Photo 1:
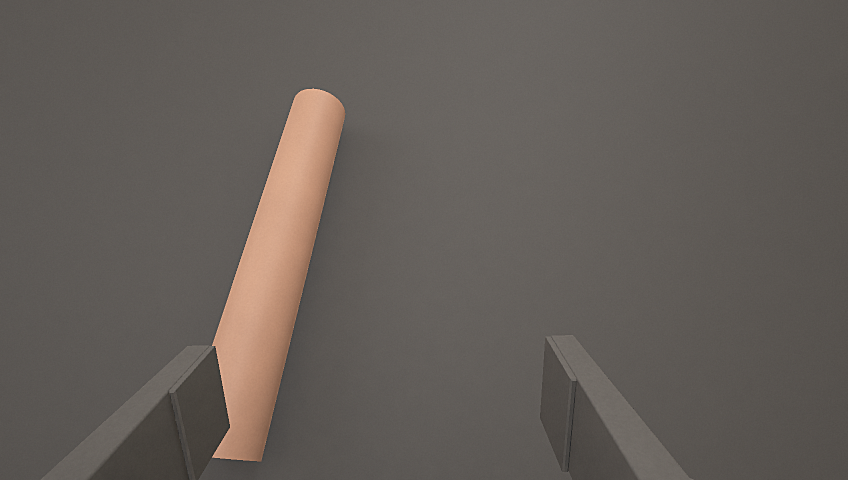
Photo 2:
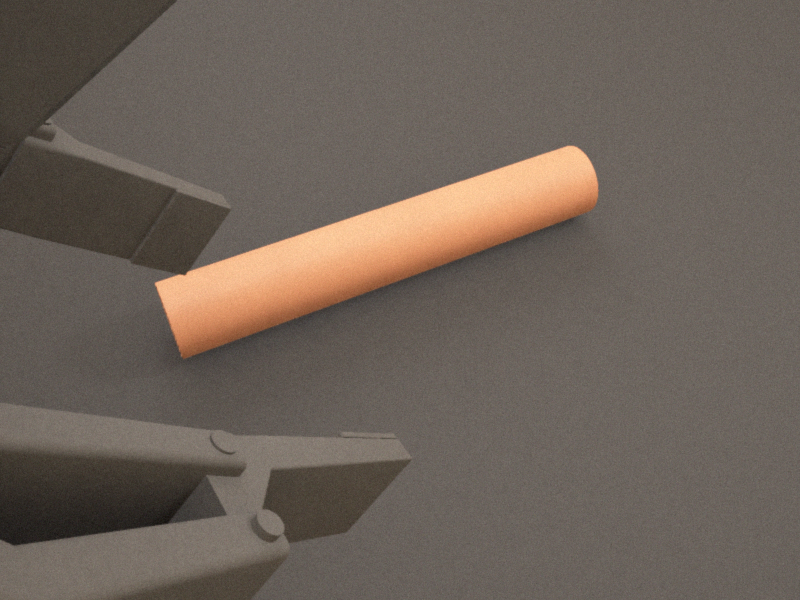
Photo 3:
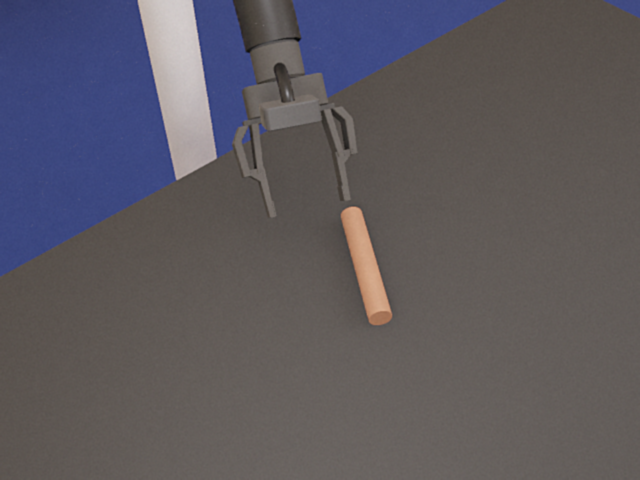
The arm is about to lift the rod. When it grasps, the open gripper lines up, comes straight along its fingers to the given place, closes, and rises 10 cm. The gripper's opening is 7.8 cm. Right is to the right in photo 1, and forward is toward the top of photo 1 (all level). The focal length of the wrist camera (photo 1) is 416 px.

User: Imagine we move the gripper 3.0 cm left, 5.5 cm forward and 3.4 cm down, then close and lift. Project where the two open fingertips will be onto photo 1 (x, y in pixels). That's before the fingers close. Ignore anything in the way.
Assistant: (217, 250) and (422, 244)

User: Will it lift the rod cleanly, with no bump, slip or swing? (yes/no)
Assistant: yes

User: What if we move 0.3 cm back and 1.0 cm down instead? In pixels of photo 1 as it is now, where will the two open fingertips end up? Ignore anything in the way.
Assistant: (237, 405) and (534, 396)

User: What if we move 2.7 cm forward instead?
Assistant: (246, 284) and (528, 277)

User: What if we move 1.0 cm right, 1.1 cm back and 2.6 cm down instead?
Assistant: (287, 444) and (560, 436)

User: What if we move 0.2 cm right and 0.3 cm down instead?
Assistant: (235, 388) and (547, 379)
